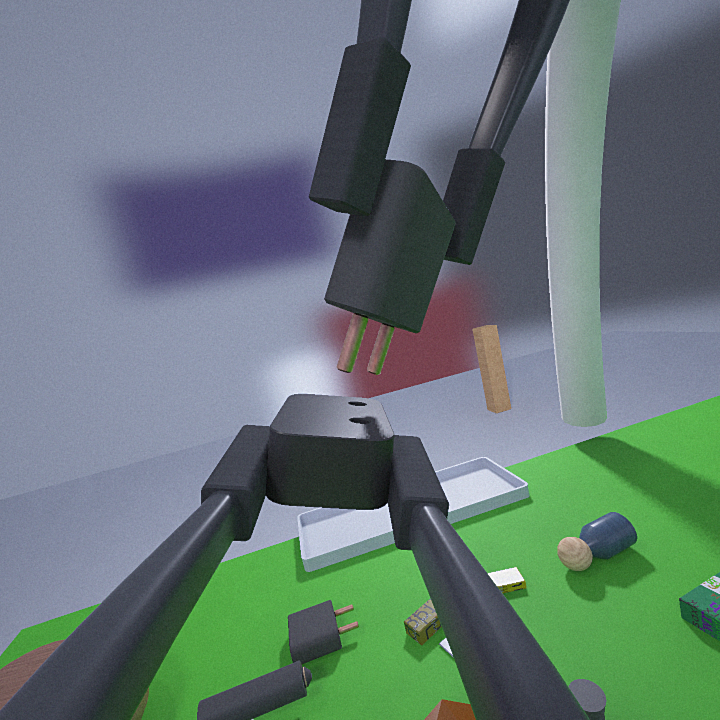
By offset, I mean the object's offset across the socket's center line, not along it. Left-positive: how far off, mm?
0.7 mm

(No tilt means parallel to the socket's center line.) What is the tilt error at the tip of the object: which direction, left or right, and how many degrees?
Left, 13°

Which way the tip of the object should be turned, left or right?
It should be turned to the right.

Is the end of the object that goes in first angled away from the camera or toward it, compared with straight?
toward

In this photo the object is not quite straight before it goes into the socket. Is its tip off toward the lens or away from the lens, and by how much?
Toward the lens, 2°
